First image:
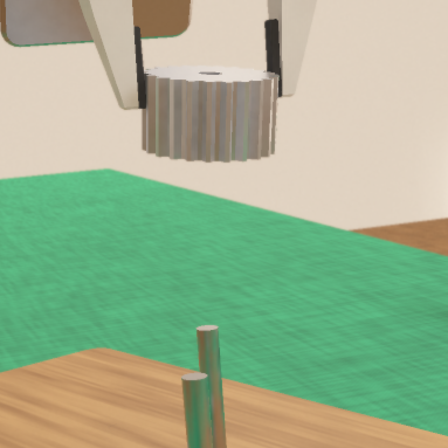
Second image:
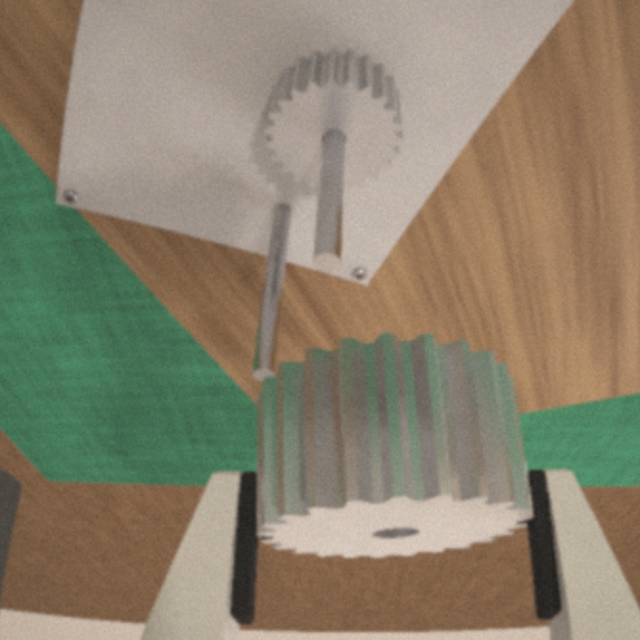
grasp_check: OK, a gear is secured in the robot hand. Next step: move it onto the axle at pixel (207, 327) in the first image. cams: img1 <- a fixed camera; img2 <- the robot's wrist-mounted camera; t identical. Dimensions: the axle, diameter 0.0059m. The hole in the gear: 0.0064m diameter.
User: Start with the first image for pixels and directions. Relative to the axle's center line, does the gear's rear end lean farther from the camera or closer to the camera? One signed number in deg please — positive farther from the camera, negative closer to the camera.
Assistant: -6
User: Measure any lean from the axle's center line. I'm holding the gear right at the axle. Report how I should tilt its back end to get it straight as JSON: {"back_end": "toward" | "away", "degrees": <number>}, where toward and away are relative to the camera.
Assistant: {"back_end": "away", "degrees": 6}
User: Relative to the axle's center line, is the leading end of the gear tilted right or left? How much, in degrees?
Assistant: left, 5°
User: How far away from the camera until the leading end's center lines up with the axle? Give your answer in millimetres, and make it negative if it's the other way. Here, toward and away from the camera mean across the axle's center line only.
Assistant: -20.1
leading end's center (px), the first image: [208, 149]
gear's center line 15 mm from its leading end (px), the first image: [209, 91]
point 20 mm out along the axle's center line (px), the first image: [201, 252]
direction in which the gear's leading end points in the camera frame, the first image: [-0.03, 0.91, 0.42]
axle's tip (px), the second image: [327, 263]
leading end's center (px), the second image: [386, 397]
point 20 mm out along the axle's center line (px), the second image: [323, 338]
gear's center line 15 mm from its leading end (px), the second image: [393, 499]
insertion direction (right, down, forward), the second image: [-0.01, -0.87, 0.49]
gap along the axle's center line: 44.5 mm
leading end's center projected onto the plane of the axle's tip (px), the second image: [380, 198]
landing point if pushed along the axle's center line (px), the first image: [220, 310]
